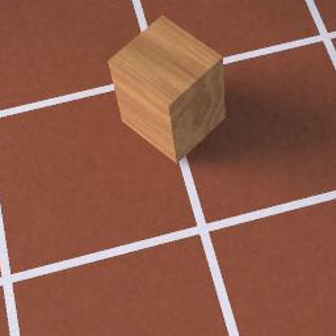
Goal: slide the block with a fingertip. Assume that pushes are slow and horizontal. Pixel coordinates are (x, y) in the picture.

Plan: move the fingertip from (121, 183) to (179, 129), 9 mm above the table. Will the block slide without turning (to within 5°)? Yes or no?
No
